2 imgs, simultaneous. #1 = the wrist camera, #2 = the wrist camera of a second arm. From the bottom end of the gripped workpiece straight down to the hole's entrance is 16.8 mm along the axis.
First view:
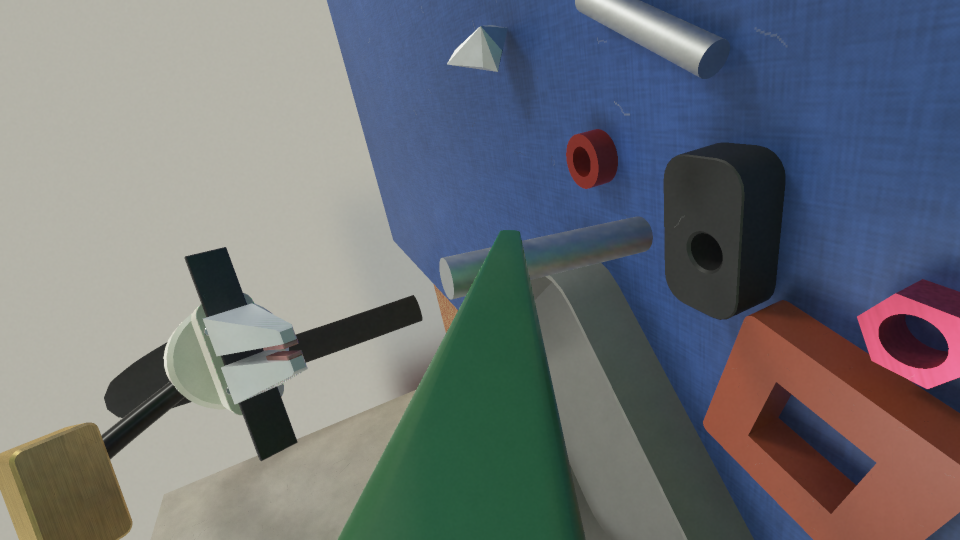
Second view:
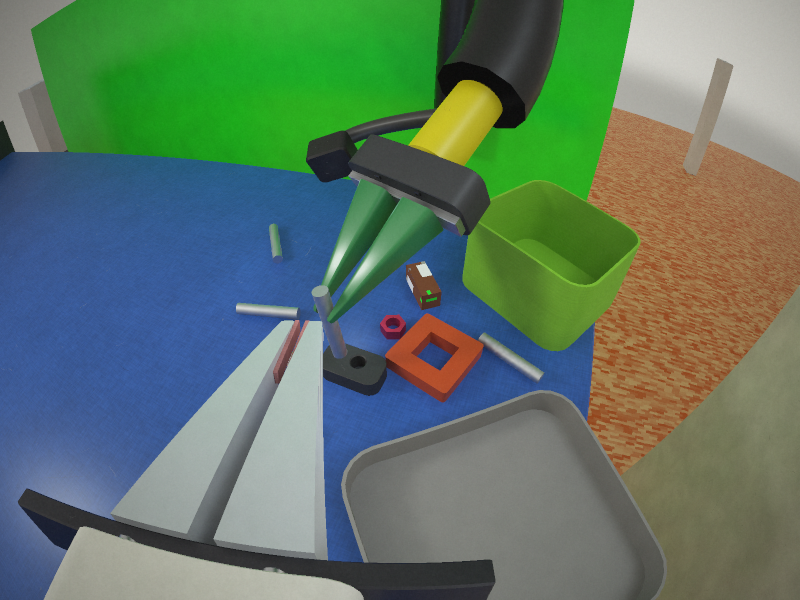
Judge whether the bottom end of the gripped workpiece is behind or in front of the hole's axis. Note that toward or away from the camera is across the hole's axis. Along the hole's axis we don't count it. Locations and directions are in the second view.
In front

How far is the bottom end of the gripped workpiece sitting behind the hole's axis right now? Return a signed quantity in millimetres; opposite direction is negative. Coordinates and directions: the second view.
-2

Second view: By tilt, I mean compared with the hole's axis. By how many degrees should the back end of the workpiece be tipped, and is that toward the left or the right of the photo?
5°, toward the right.

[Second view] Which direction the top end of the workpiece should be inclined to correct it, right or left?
It should be inclined to the right.

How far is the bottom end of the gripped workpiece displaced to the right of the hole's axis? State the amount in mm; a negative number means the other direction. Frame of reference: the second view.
-12

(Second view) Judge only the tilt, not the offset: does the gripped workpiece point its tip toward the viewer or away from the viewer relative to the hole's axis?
Toward
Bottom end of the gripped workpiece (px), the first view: [639, 234]
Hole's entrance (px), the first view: [703, 252]
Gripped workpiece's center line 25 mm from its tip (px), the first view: [568, 250]
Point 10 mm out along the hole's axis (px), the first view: [678, 262]
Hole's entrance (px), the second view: [358, 361]
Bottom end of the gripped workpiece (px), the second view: [340, 352]
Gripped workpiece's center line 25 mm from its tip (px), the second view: [332, 330]
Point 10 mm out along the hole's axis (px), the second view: [357, 353]
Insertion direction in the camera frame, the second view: [-0.01, 0.69, 0.72]
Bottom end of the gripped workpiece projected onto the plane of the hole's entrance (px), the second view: [342, 365]
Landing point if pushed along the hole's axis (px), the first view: [682, 218]

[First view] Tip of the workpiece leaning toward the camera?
No
